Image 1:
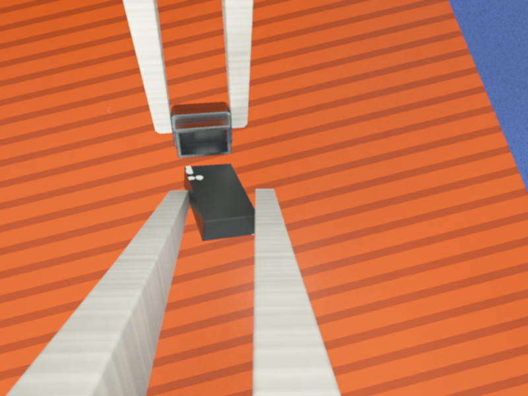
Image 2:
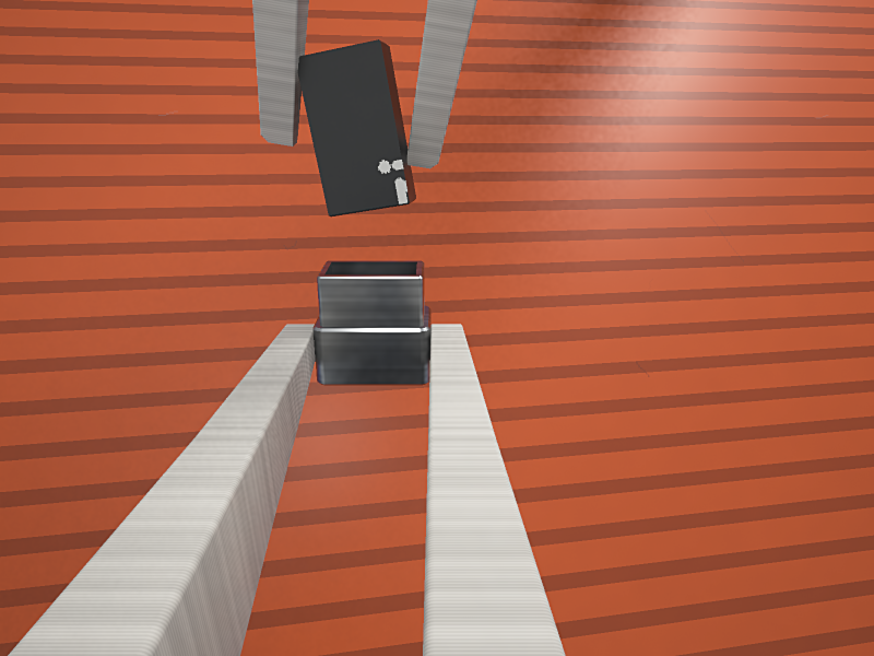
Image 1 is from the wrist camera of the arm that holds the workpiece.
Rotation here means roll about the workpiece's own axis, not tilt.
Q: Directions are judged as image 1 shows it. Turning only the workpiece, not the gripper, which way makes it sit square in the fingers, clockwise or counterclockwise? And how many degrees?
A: Counterclockwise, 9°
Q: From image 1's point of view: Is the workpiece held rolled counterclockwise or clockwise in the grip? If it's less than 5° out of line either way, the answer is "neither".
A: Clockwise
